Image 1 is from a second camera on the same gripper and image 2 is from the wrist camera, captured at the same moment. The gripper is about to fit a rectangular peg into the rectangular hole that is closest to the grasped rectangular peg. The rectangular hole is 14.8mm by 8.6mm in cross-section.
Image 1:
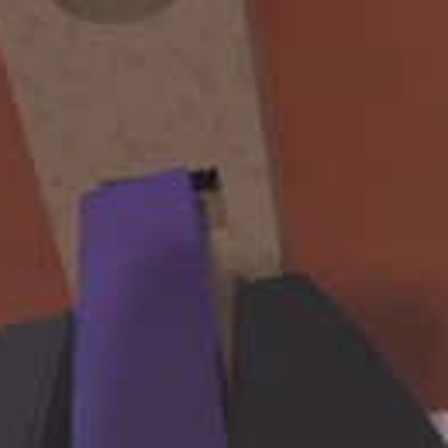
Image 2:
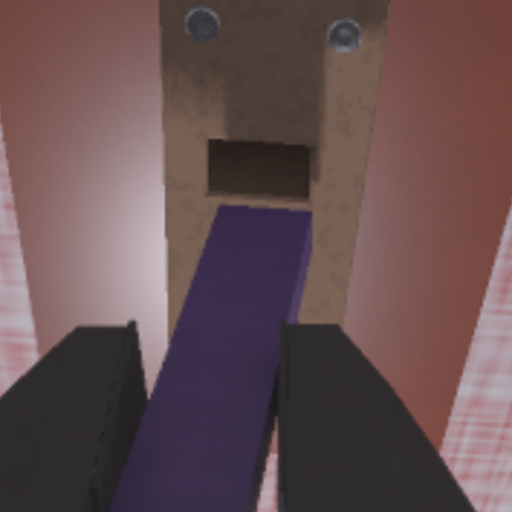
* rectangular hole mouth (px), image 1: [164, 208]
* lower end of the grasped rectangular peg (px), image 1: [141, 204]
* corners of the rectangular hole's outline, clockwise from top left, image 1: [100, 184], [216, 170], [227, 230], [115, 243]
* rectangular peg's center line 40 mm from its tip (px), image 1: [154, 409]
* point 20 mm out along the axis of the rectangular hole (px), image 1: [149, 294]
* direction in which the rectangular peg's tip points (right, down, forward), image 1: [-0.12, -0.58, 0.80]
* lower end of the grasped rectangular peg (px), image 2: [266, 228]
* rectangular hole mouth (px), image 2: [260, 171]
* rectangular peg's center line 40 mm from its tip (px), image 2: [207, 436]
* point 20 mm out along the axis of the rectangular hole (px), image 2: [255, 255]
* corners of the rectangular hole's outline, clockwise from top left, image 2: [208, 140], [315, 147], [309, 200], [207, 193]
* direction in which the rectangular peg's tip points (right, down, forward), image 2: [0.14, -0.69, 0.71]
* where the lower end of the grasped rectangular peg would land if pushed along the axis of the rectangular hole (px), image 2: [267, 199]
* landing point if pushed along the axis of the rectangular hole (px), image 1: [147, 176]
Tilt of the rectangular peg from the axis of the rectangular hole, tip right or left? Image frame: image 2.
right
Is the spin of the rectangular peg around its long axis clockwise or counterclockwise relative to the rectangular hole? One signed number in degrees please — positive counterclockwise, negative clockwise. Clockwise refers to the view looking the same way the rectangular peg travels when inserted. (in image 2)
5
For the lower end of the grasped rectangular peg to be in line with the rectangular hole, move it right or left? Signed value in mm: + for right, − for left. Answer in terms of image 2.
-1
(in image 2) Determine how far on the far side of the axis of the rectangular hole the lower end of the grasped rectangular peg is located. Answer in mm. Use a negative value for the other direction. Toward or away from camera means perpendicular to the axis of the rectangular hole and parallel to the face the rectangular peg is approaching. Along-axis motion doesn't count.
5
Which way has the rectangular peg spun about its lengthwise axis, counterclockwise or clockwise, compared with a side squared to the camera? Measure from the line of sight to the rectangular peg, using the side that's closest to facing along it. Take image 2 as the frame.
counterclockwise
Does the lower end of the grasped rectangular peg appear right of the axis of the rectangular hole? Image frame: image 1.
no
